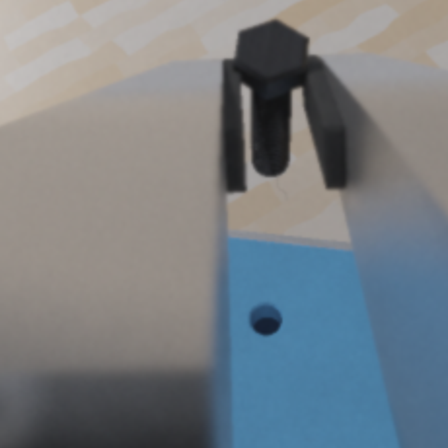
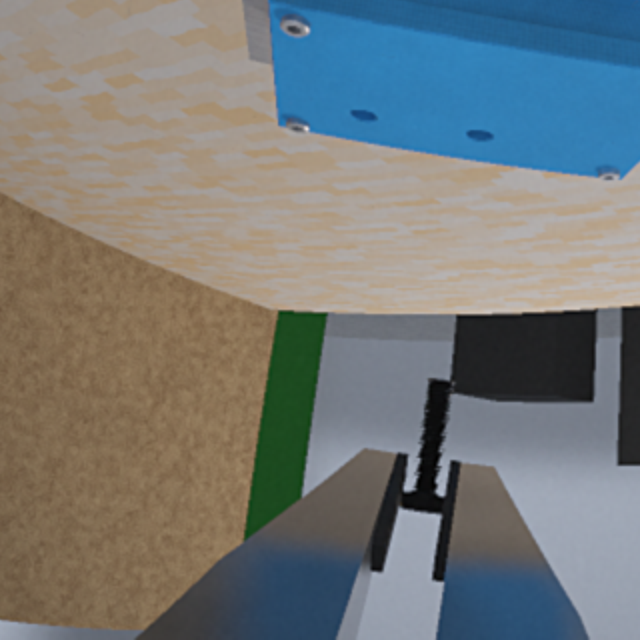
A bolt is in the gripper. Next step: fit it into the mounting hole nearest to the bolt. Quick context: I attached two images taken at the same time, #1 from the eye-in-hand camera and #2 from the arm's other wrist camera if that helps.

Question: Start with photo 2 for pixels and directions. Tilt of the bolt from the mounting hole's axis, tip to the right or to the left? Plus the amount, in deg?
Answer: right, 2°

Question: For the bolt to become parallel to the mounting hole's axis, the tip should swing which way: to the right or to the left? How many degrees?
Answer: left, 2°

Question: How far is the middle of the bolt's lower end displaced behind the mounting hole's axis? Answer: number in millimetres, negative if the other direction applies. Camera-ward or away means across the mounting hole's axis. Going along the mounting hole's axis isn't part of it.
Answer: -1

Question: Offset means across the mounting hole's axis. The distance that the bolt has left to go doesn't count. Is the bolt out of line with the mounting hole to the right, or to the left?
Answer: left

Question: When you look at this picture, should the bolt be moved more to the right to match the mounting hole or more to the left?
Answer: right

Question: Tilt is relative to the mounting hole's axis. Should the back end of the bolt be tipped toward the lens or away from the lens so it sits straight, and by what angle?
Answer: Away from the lens, 3°

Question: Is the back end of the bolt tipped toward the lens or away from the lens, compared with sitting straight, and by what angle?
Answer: Toward the lens, 3°

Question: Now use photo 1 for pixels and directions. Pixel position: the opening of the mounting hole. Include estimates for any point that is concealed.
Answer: (266, 319)

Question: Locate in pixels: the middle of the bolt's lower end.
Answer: (270, 161)

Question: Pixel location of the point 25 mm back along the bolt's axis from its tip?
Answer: (271, 67)

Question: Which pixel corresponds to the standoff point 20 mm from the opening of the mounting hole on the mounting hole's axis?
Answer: (261, 274)

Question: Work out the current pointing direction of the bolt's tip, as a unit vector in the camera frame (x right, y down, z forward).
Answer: [0.07, 0.63, 0.78]

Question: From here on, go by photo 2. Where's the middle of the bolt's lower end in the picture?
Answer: (441, 380)

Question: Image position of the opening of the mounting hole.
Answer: (479, 136)

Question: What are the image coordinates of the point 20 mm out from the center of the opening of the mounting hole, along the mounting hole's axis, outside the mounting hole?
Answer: (471, 214)

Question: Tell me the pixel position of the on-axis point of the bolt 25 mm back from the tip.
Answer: (424, 492)

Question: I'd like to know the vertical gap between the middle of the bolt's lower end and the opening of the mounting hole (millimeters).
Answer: 59 mm

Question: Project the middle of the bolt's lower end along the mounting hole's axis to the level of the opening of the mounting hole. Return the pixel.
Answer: (465, 133)

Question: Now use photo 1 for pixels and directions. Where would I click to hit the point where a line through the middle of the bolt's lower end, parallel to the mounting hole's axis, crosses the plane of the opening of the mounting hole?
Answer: (282, 321)

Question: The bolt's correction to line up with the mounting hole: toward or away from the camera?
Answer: Away

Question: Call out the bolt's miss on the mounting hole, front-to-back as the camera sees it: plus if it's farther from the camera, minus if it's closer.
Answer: -1 mm
